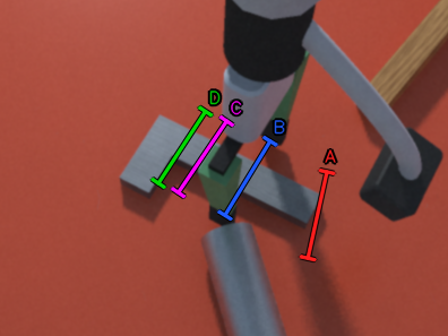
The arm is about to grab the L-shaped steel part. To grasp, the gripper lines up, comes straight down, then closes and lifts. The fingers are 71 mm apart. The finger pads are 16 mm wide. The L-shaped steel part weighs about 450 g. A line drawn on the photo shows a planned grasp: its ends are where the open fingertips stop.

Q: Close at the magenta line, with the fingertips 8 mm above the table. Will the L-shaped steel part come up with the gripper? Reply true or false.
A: true
